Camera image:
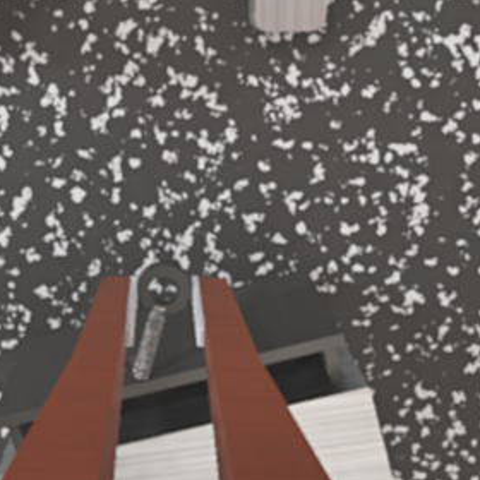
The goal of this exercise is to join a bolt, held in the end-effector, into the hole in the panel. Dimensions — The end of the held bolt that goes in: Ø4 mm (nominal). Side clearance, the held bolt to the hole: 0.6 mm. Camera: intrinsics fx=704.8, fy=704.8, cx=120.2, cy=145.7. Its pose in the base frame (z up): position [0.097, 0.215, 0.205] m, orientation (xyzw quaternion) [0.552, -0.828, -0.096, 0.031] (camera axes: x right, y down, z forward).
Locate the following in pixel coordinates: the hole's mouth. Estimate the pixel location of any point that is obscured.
(131, 361)

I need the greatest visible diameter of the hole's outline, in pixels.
20

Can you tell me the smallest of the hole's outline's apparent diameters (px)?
9

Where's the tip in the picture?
(140, 374)

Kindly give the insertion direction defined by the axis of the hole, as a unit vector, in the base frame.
[-0.99, 0.11, 0.00]

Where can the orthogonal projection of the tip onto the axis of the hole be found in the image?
(130, 358)

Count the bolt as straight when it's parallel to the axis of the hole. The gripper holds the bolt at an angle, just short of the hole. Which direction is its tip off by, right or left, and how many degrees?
Left, 29 degrees

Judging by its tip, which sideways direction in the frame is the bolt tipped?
Left

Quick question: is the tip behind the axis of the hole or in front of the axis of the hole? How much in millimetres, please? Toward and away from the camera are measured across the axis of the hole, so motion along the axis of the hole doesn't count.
10.2 mm in front

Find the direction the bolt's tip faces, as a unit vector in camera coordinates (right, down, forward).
[-0.23, 0.94, 0.26]

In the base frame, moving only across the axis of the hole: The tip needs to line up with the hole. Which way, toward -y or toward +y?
+y

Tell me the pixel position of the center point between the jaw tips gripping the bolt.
(164, 283)

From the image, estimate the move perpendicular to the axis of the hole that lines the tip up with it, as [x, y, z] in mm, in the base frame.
[0.3, 3.2, -9.8]

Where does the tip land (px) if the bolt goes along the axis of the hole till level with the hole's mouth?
(141, 377)

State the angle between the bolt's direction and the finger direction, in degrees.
86

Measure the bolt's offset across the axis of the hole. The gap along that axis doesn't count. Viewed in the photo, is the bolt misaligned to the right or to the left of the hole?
Right

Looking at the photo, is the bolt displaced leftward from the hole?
No

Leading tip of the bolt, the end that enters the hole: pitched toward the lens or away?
Away

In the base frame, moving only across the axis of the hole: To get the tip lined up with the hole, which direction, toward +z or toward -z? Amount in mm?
9.8 mm -z

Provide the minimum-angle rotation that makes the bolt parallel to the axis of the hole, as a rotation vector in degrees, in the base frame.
[0, 4, 30]
